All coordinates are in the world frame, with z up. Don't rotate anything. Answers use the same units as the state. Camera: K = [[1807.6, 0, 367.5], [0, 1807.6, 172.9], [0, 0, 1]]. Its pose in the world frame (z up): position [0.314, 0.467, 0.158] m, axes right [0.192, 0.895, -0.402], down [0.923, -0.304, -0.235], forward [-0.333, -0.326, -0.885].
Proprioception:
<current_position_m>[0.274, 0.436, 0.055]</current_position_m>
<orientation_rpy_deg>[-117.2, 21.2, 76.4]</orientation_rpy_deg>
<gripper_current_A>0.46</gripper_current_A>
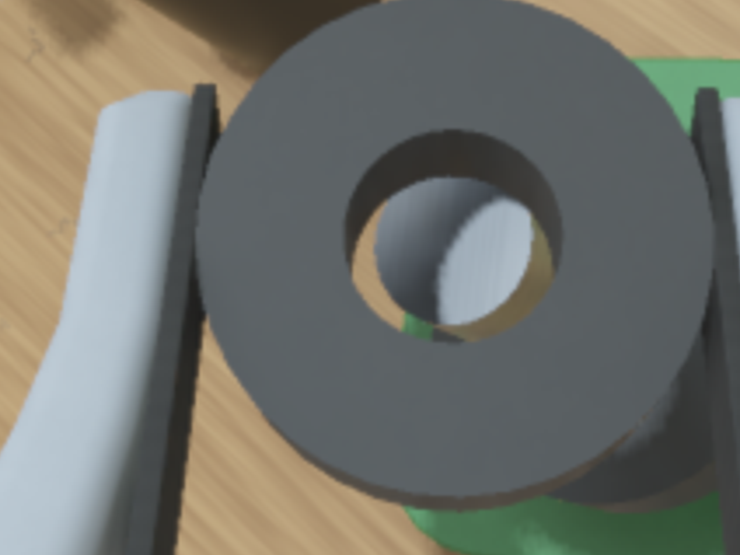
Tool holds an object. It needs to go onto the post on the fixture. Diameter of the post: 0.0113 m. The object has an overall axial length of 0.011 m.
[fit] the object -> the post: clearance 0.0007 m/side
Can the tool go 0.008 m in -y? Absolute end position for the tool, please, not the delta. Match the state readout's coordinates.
[0.274, 0.428, 0.055]
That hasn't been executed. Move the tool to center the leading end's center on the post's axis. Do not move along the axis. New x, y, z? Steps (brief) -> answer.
Now at [0.274, 0.436, 0.055]
Move by [-0.004, -0.001, 0.000]
x: 0.274 - 0.004 = 0.270
y: 0.436 - 0.001 = 0.435
z: 0.055 + 0.000 = 0.055
=> [0.270, 0.435, 0.055]
